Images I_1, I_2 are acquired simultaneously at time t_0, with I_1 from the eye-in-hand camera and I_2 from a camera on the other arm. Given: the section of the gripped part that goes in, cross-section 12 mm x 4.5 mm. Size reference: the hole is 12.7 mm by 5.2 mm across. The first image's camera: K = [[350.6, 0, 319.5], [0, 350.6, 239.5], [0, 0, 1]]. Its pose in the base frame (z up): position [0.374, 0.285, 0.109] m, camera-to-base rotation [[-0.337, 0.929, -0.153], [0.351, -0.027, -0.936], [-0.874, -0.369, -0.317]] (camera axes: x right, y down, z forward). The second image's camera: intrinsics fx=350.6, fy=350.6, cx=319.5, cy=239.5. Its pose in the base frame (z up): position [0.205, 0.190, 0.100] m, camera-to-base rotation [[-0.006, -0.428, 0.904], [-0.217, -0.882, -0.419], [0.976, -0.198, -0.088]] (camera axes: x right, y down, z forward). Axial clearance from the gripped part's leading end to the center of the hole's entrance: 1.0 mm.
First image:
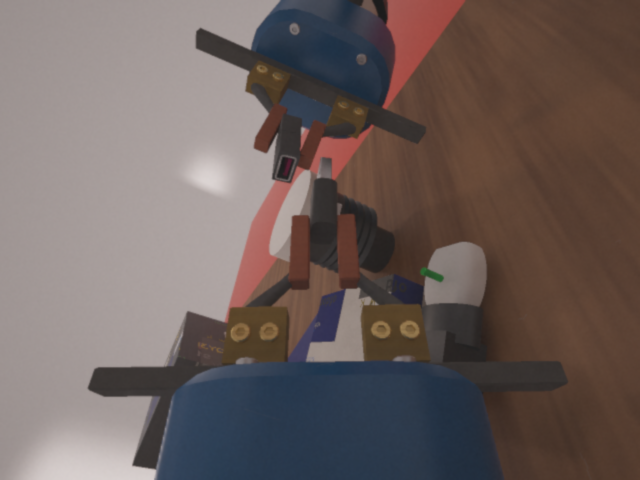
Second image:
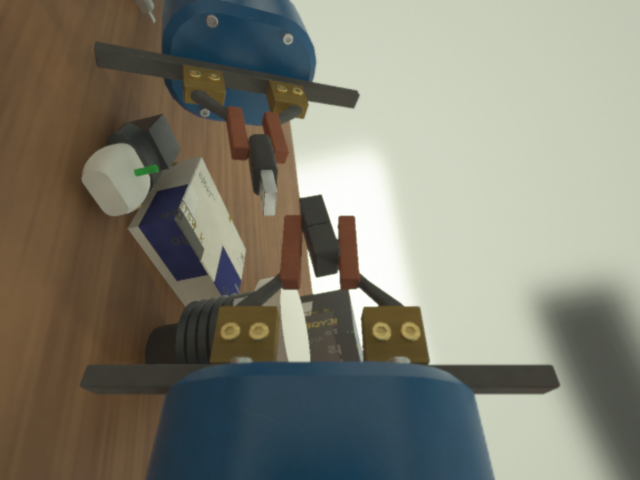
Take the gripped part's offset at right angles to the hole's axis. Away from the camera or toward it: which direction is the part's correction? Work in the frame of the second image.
Away from the camera.
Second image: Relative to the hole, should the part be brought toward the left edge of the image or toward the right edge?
It should be brought toward the right edge.
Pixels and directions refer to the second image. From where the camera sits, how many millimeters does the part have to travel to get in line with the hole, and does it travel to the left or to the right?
14 mm, to the right
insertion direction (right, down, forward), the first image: [0.00, -0.82, 0.57]
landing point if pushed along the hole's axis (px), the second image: (270,206)
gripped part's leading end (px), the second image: (269,204)
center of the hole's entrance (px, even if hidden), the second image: (311,210)
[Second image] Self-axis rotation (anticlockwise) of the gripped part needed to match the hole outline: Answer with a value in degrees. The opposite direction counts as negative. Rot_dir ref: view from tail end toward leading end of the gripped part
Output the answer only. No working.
-10
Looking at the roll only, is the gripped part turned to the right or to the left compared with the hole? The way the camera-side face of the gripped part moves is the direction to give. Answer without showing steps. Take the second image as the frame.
right
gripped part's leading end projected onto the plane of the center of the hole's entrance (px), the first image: (324,166)
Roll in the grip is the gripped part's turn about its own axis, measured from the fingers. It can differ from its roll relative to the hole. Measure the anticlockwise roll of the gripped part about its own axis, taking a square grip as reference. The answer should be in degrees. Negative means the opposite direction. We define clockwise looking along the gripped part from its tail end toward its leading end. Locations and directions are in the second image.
-8
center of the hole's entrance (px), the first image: (285,168)
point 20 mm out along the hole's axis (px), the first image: (282,205)
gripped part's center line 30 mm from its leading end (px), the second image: (259,152)
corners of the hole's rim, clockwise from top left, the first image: (282,155), (295,158), (288,180), (276,177)
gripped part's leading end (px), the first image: (324,167)
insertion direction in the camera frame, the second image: [0.23, 0.79, -0.57]
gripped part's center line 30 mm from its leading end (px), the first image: (322,228)
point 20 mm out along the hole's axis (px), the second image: (300,174)
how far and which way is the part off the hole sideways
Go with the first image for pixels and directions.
16 mm right
